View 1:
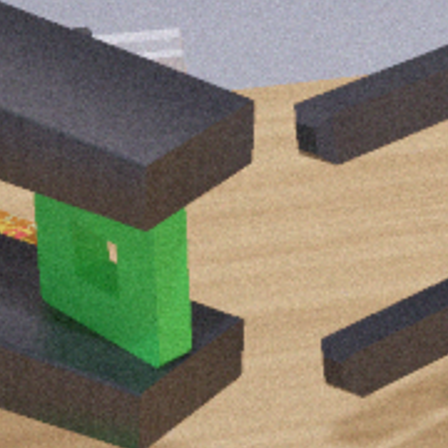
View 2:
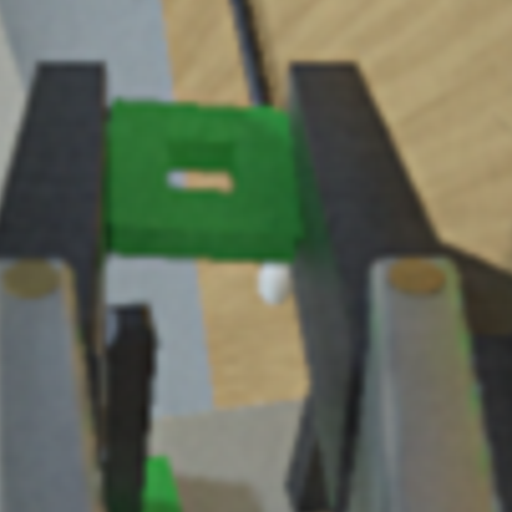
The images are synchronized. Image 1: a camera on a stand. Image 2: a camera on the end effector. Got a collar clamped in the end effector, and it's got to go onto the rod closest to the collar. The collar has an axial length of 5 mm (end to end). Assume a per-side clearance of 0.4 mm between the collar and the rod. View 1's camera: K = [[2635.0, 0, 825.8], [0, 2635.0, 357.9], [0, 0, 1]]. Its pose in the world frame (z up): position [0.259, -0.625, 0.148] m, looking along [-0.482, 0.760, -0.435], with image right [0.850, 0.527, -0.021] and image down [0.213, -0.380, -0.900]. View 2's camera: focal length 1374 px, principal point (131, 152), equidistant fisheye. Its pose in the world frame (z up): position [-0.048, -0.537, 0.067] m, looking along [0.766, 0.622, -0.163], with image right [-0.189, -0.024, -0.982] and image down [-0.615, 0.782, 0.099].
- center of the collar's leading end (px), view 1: (129, 243)
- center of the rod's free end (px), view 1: (306, 138)
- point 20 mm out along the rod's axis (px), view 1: (166, 195)
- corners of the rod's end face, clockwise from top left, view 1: (294, 122), (314, 128), (317, 155), (297, 149)
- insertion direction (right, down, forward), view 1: [0.60, -0.36, 0.71]
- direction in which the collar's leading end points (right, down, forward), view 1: [0.59, -0.40, 0.70]
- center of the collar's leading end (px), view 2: (197, 196)
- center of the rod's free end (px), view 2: (129, 315)
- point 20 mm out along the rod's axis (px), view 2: (136, 195)
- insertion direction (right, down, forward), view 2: [-0.04, 0.72, 0.69]
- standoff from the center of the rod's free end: 22.8 mm
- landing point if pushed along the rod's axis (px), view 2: (182, 334)
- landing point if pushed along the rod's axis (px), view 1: (288, 178)
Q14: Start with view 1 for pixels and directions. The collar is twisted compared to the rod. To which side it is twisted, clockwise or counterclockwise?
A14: Clockwise
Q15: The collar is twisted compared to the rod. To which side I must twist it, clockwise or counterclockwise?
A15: Counterclockwise
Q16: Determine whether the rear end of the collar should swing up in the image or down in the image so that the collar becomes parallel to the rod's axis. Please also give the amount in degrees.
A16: up, 3°
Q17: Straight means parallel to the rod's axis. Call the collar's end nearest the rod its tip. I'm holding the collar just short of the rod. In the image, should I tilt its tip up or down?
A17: Down
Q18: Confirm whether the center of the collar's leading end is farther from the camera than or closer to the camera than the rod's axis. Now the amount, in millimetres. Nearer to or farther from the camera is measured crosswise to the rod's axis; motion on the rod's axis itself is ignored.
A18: farther, 5.8 mm
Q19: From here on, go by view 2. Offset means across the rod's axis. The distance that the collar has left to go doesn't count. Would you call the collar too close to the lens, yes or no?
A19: Yes
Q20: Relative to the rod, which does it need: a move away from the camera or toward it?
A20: away
